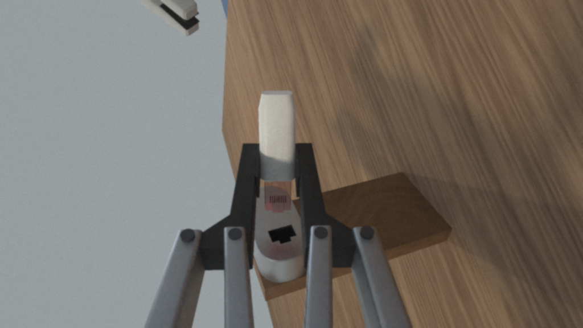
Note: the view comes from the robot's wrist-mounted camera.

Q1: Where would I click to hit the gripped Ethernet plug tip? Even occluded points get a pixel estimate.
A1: [278, 207]
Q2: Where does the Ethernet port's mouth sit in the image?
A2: [282, 233]
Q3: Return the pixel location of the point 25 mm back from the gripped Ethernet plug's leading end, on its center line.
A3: [277, 155]
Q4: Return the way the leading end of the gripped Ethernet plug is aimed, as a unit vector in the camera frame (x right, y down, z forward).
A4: [-0.01, 0.93, 0.35]
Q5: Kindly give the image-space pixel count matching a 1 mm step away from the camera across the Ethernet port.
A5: 1.7
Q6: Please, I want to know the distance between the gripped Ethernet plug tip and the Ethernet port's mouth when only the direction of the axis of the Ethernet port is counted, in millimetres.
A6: 15.5
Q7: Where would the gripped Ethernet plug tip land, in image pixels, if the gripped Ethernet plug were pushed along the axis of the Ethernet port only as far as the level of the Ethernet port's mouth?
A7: [278, 228]
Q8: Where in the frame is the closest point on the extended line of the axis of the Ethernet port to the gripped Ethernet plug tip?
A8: [282, 211]
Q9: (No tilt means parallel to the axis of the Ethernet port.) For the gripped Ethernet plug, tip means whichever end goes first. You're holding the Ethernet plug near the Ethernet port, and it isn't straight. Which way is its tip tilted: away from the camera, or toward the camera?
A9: toward
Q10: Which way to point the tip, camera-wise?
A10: Away from the camera.
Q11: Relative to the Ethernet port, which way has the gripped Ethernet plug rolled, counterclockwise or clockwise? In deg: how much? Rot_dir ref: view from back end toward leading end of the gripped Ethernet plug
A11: 18 deg clockwise
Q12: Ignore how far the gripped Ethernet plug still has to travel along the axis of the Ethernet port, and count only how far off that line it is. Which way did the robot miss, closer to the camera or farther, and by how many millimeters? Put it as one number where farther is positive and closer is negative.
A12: +2.9 mm
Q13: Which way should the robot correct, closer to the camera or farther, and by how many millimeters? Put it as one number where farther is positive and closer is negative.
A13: -2.9 mm
